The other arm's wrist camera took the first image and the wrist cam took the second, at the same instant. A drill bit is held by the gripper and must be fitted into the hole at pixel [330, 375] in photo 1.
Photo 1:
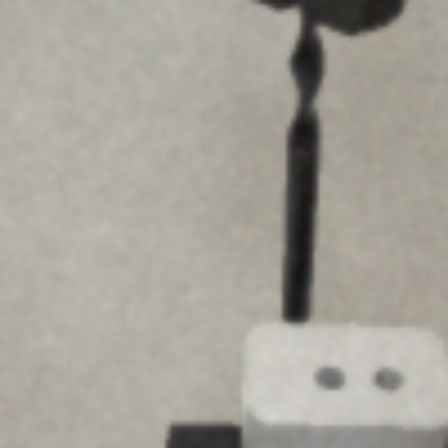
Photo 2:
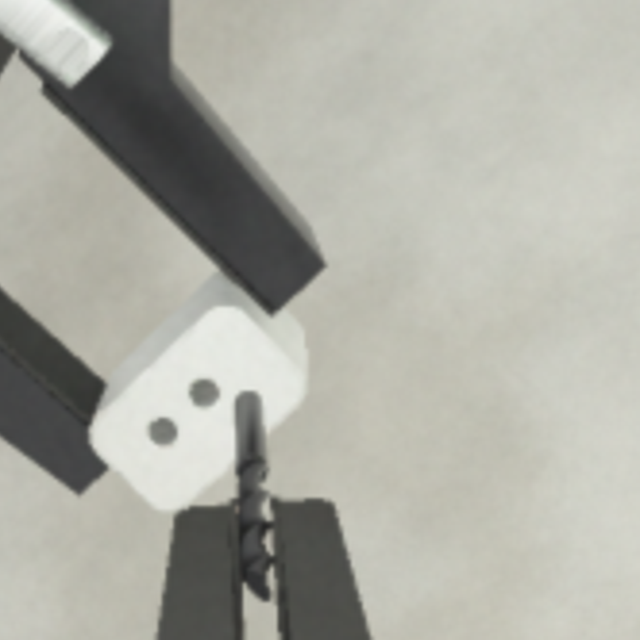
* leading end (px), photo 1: [295, 316]
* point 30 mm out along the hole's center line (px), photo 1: [360, 175]
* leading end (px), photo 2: [248, 403]
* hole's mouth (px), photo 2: [204, 394]
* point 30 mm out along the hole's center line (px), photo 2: [189, 478]
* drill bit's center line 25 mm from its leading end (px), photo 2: [252, 473]
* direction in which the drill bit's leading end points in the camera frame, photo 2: [0.05, -0.43, 0.90]
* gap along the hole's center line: 6.8 mm
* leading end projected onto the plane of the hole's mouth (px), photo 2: [249, 387]
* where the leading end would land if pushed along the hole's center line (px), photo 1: [291, 355]

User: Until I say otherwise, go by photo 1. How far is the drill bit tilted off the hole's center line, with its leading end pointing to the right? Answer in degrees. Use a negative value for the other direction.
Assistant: +2

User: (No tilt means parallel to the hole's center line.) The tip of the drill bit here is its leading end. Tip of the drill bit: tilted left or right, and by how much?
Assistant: Right by 2°

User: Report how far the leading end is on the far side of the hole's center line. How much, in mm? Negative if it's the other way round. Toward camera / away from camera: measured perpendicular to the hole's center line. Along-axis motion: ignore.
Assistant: +2.4

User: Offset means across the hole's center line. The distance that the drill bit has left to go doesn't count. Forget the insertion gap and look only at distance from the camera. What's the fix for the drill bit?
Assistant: Move it toward the camera.

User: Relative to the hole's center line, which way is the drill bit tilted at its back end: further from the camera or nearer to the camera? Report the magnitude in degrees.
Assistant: 1 deg further
